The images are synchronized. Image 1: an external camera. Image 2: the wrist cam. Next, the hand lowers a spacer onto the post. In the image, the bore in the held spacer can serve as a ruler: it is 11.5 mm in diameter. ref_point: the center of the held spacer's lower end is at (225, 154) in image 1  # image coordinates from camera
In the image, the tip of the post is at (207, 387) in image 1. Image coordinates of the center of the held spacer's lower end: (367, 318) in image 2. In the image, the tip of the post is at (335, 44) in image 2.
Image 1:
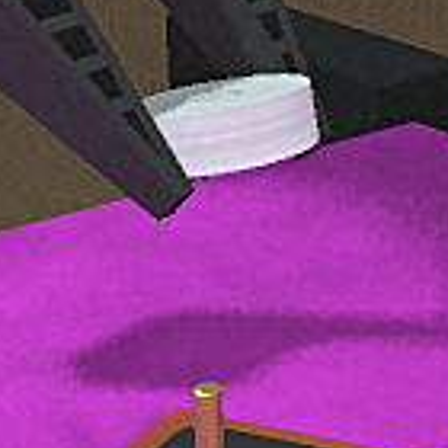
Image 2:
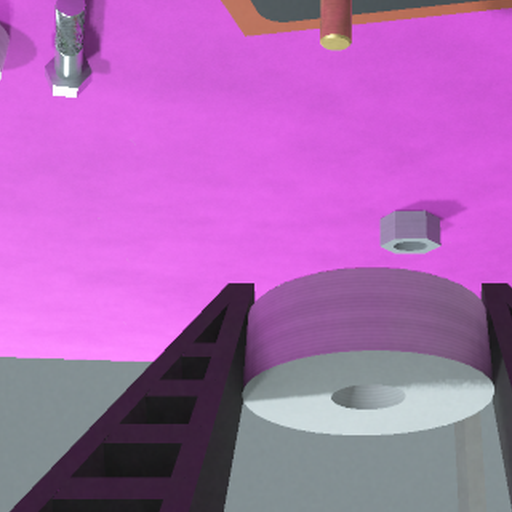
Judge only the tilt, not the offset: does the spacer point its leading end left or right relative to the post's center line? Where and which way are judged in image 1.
right

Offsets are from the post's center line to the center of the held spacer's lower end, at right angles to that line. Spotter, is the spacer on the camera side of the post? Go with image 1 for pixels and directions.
No

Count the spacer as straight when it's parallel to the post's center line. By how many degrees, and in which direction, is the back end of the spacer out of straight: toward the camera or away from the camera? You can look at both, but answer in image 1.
8°, away from the camera

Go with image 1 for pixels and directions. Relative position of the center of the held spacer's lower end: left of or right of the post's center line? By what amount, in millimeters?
right, 5.4 mm

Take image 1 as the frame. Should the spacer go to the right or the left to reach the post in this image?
The left

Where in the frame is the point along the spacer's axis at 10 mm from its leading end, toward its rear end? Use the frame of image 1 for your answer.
(216, 106)

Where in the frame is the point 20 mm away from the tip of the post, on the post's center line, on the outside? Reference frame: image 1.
(203, 298)

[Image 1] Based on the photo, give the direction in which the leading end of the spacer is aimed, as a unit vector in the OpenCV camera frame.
[0.16, 0.97, 0.20]

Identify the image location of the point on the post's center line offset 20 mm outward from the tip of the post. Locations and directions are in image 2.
(333, 143)

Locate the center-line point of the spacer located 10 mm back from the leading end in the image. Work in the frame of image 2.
(368, 383)

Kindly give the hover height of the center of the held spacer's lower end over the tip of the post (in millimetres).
49.4 mm

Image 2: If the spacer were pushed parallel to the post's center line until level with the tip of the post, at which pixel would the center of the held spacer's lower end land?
(366, 49)

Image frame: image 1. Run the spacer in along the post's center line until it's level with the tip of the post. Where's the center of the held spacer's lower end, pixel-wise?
(233, 380)

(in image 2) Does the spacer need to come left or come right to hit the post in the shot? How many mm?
Left, 5.8 mm

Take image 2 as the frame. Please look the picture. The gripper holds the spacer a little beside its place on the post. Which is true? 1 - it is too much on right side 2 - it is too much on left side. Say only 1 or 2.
1
